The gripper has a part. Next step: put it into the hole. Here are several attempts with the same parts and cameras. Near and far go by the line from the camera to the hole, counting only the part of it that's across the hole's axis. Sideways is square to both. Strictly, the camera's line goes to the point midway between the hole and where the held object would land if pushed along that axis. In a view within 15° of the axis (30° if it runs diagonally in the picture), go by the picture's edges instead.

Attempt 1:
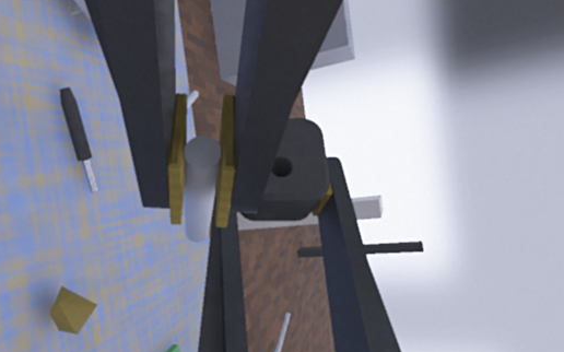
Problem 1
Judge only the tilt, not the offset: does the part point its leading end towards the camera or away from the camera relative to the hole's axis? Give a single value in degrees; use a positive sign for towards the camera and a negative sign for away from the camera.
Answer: 0

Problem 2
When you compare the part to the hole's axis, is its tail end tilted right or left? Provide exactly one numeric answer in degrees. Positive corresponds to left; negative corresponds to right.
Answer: 0
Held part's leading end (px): (196, 231)

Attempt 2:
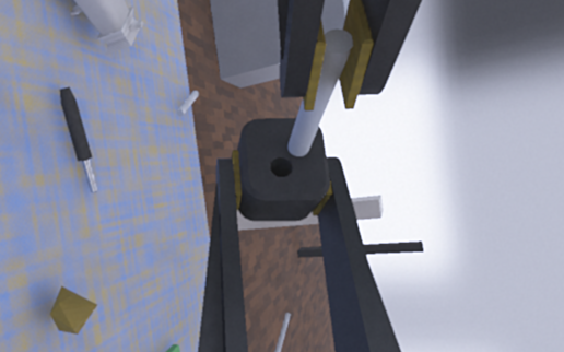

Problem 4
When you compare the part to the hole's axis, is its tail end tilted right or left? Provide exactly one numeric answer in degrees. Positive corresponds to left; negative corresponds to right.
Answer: +3
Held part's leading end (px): (298, 147)

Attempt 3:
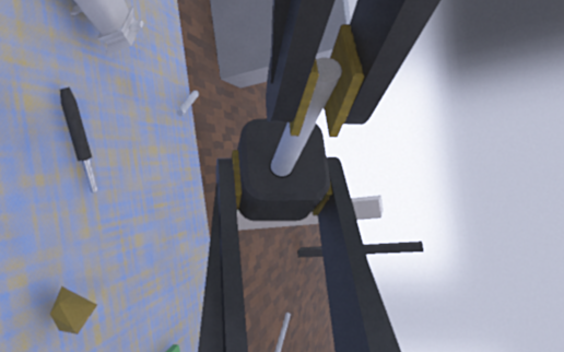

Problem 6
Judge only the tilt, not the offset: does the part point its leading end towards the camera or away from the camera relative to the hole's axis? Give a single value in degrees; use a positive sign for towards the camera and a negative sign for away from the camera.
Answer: 0

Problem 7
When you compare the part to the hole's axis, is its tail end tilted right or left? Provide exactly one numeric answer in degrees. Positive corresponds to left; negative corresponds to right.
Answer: 0
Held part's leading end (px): (281, 166)

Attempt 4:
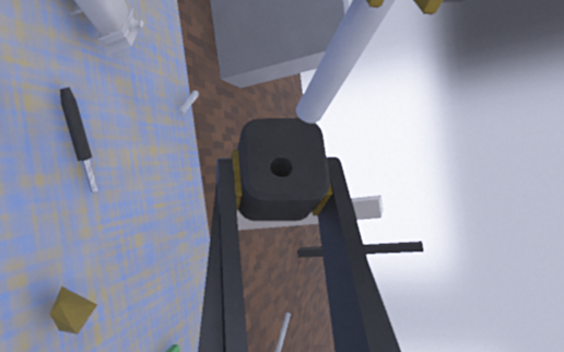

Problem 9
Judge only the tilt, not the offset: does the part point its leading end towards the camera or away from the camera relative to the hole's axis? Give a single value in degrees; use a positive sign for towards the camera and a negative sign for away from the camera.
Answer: +10

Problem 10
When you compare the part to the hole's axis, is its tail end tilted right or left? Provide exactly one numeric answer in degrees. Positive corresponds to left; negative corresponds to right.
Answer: -3
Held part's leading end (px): (309, 112)

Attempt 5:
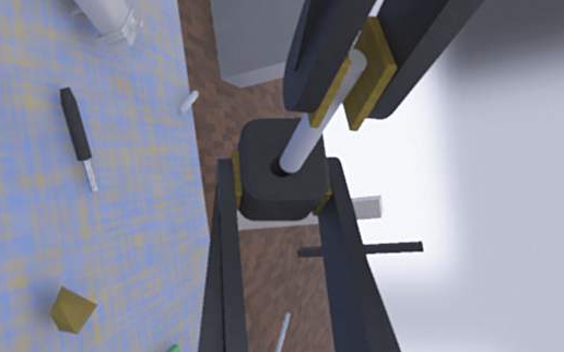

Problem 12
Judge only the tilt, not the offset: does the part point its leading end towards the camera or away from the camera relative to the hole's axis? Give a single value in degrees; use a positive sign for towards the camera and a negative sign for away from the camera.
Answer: +2

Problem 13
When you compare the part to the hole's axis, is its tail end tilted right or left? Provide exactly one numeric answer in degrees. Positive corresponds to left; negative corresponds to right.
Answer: -2
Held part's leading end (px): (290, 163)

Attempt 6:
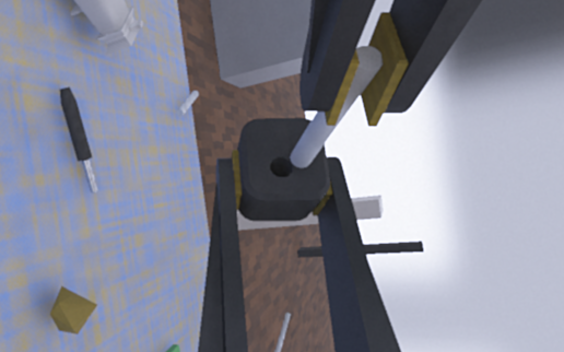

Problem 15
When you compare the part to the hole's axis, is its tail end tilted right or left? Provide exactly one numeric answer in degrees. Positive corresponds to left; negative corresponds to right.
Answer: -3
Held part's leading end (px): (300, 158)

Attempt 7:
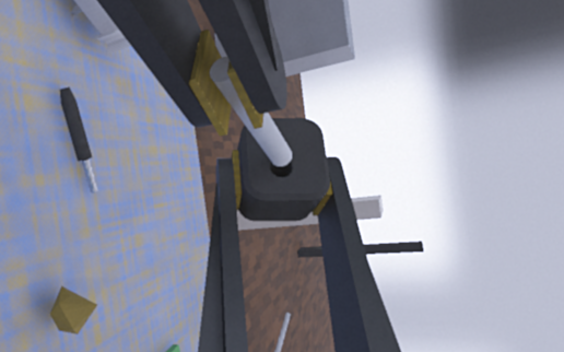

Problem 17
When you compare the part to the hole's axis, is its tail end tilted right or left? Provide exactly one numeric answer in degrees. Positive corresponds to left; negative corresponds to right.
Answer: +24
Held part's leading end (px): (281, 156)

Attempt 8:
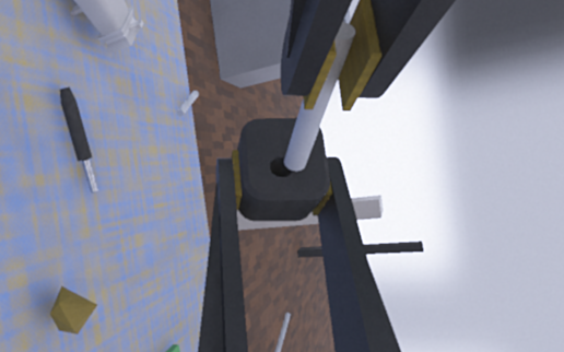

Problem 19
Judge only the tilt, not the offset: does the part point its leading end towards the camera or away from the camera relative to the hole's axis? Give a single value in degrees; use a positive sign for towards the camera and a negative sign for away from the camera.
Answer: +10

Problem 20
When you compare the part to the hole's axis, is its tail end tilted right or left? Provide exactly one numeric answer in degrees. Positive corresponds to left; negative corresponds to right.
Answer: +5
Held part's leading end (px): (294, 162)
